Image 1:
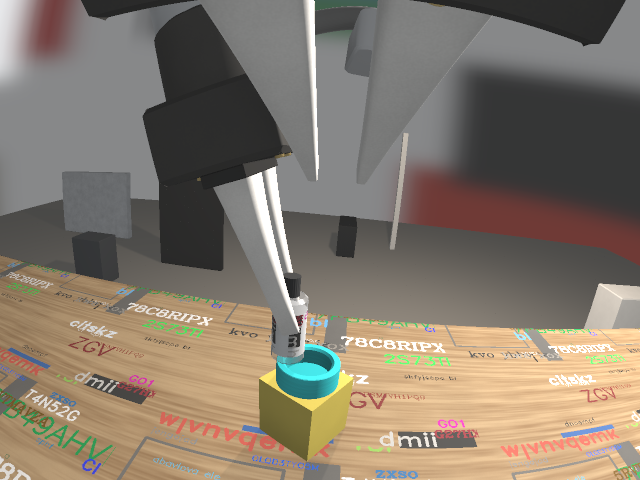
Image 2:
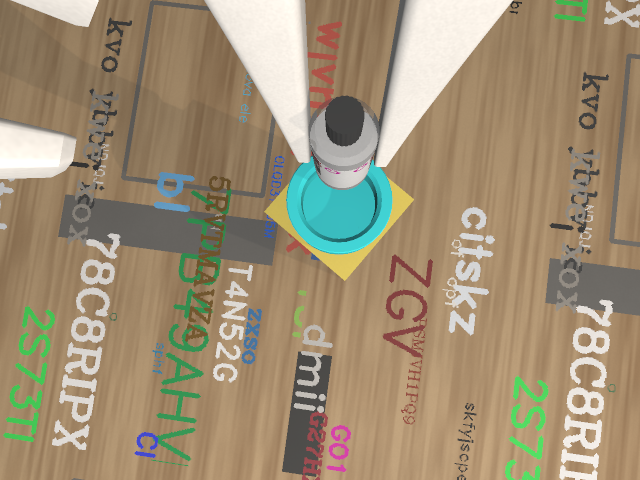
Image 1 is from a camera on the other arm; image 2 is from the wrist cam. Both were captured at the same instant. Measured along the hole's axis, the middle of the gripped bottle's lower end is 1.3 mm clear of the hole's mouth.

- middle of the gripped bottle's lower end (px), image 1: (287, 356)
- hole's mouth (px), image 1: (308, 360)
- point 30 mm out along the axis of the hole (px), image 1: (312, 320)
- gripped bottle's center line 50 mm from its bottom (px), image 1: (291, 286)
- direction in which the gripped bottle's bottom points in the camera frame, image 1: [-0.09, 0.96, 0.26]
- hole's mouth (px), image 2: (339, 199)
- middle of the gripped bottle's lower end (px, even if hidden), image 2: (342, 164)
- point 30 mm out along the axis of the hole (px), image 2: (339, 185)
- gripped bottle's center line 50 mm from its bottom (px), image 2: (344, 122)
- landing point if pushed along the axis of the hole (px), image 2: (342, 165)
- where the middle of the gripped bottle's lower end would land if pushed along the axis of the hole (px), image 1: (287, 358)

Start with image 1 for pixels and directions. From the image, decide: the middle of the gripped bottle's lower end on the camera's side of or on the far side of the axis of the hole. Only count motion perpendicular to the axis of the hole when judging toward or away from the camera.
far side

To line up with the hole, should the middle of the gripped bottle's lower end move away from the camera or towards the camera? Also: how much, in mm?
towards, 1 mm

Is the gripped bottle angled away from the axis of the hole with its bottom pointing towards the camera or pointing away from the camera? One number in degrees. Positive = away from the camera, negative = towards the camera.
+0.1
